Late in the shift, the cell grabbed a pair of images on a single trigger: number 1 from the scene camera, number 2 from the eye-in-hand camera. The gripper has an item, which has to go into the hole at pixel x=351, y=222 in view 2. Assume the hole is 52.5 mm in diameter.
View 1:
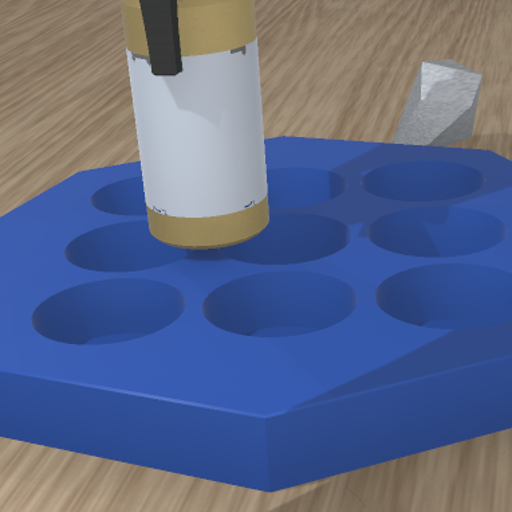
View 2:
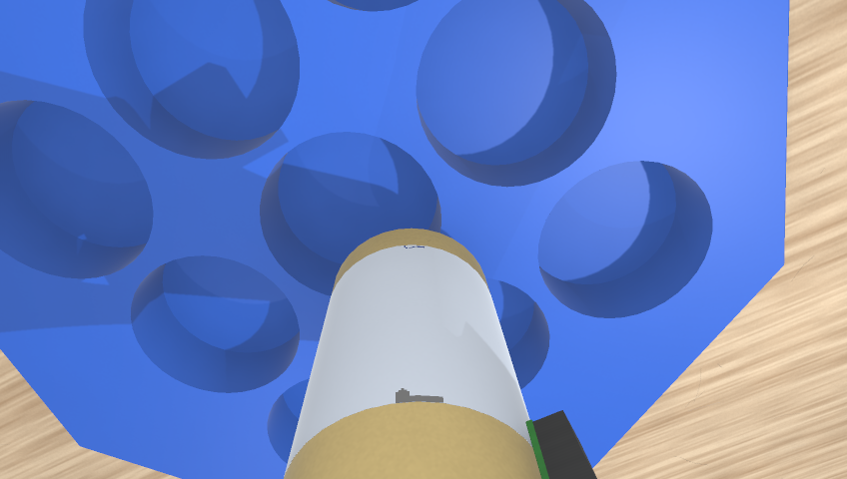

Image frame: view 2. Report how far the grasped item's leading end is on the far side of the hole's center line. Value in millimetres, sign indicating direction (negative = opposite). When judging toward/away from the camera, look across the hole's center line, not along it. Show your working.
View 2: leading end at [410, 295], hole at [351, 222]
View 1: leading end at [209, 227], hole at [283, 237]
Let g be the gap along the axis, d the offset away from view 2's camera, and s the offset to the right in view 2
s ≈ 19.7 mm
In view 2 it looks 16.7 mm out along the axis: 0.4 g + 0.9 d - 0.16 s = 16.7
In view 1 it looks 5.5 mm out along the axis: 0.93 g + 0.28 d - 0.24 s = 5.5
Solving: g = 5.0 mm, d = 19.8 mm
Final answer: 19.8
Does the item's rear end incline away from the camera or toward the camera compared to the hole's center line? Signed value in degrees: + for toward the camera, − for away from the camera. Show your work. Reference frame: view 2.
Leading end at [410, 295]
50 mm back along its center line: [413, 420]
If it were straight, that would be at [411, 421]
The difference has a component of 0.8 px toward the camera
At about 3.66 px/mm, that's 0.8 / 3.66 = 0.2 mm
Its rear end leans asin(0.2 / 50) = 0° that way
Final answer: 0
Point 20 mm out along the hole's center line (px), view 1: [280, 187]
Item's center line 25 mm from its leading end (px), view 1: [203, 164]
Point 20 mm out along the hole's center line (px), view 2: [343, 252]
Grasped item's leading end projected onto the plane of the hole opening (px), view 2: [410, 287]
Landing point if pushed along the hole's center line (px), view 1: [211, 240]
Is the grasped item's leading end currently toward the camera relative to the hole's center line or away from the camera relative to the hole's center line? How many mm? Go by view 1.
2.8 mm away
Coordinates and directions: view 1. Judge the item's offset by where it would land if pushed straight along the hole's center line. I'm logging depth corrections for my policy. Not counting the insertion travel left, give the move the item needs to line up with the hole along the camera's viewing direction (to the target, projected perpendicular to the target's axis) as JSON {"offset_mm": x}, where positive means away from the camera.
{"offset_mm": -2.8}
